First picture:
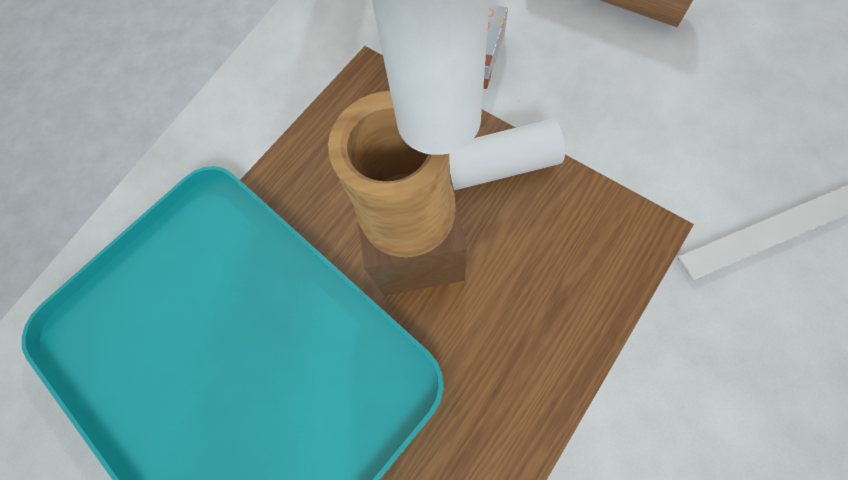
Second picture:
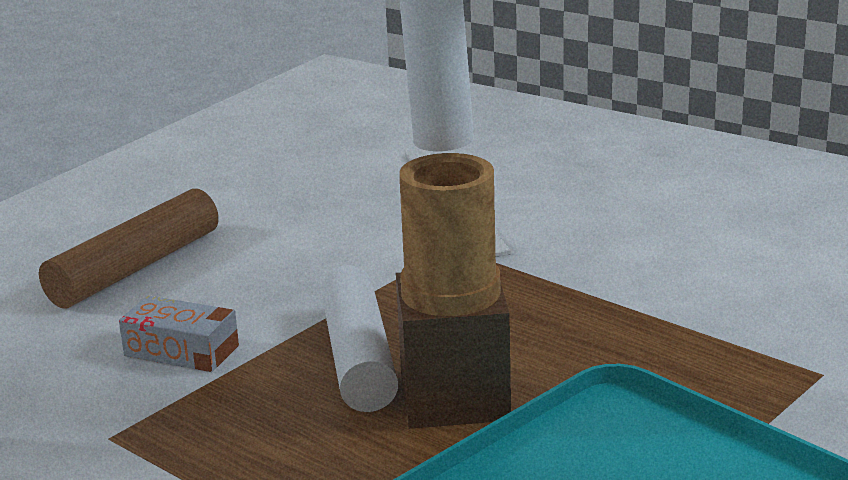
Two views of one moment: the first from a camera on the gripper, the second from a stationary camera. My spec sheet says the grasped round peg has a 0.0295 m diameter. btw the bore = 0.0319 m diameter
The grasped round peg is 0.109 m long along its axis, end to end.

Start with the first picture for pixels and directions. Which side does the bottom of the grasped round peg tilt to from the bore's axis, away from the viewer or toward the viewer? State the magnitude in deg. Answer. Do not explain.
Toward, 3 deg

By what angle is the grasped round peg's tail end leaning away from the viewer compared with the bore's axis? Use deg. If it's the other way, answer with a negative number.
3

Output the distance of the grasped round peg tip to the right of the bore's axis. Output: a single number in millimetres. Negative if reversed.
19.4

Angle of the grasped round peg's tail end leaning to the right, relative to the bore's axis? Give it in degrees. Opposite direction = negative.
1
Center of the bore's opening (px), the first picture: (387, 140)
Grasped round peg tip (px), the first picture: (438, 119)
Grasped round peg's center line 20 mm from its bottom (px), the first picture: (436, 77)
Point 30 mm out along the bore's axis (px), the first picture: (373, 86)
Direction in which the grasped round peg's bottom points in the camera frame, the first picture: [0.07, 0.39, 0.92]
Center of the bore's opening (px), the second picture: (446, 171)
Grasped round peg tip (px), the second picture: (443, 139)
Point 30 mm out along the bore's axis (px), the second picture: (444, 112)
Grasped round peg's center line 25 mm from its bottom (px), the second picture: (439, 91)
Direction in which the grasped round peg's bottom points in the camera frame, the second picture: [0.09, 0.90, 0.43]
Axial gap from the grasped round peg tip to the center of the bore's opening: 8.3 mm
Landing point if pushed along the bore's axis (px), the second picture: (444, 155)
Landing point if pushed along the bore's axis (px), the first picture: (439, 132)
